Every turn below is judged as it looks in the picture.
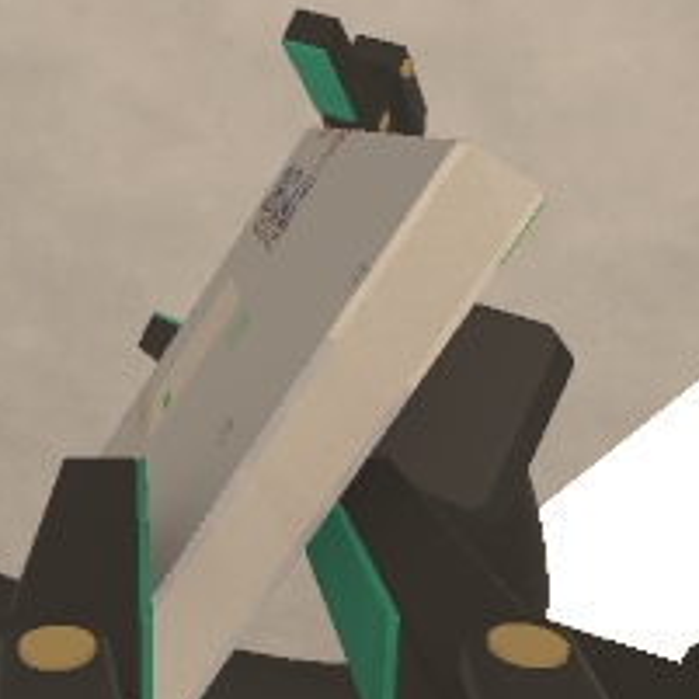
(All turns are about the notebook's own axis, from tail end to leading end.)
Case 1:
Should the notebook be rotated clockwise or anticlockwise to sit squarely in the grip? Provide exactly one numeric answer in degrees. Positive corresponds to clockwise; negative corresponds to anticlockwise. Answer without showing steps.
-31

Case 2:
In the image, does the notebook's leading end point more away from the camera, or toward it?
away
